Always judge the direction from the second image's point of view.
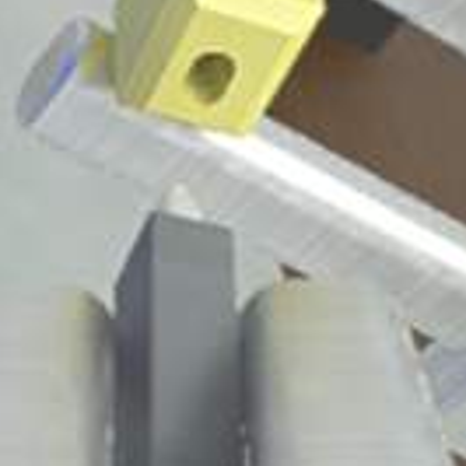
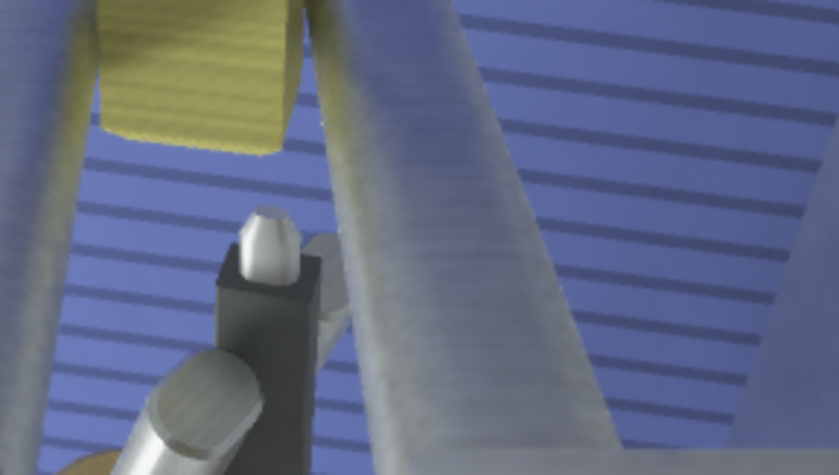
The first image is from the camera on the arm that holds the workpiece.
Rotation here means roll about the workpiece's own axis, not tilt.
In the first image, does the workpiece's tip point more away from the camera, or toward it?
Away
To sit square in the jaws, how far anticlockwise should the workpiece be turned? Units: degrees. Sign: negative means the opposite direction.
-21
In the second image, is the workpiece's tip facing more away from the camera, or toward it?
Toward
